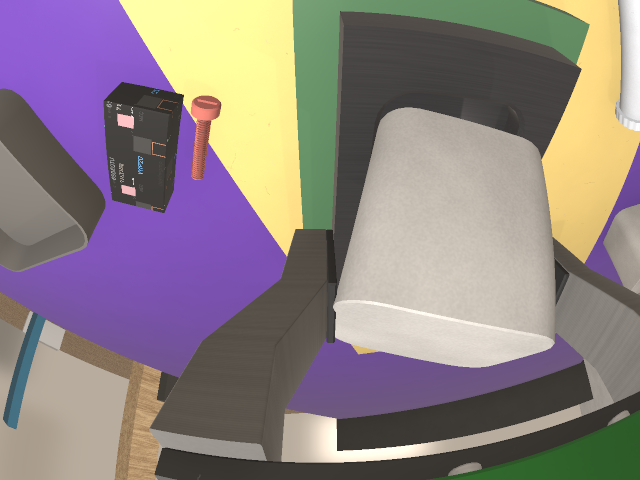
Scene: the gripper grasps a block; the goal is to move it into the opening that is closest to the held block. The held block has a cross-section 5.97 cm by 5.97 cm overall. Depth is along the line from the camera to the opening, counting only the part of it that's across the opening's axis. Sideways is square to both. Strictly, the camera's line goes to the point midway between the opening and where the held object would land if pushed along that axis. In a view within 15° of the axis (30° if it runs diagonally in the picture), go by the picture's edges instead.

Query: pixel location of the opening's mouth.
[445, 163]
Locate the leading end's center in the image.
[447, 177]
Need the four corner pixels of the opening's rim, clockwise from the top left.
[383, 92], [529, 110], [483, 213], [366, 211]
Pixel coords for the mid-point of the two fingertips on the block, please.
[432, 256]
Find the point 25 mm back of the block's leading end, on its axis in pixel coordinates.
[444, 233]
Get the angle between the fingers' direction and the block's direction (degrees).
37
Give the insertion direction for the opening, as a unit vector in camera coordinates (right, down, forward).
[0.00, -0.78, 0.62]
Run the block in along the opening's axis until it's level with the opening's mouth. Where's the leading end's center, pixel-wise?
[437, 152]
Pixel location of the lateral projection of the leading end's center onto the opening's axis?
[455, 188]
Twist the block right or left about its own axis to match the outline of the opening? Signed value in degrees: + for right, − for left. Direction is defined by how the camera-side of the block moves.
0
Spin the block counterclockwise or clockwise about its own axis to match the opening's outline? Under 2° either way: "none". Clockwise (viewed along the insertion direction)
none
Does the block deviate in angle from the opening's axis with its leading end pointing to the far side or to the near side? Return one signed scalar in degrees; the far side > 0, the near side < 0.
-1
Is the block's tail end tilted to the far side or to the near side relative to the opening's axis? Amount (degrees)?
1° to the far side
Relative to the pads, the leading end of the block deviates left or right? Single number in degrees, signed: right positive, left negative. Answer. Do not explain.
15
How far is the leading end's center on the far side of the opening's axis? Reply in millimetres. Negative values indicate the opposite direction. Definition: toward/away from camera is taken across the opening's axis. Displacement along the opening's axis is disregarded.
-7
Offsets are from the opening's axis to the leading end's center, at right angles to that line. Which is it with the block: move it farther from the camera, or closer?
Move it farther from the camera, 7 mm.
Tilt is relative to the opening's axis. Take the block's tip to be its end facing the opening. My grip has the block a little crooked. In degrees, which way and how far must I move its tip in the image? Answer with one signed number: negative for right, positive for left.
19°
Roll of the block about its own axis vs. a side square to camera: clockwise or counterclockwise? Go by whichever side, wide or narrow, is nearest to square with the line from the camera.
Clockwise
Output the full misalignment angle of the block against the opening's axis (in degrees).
19
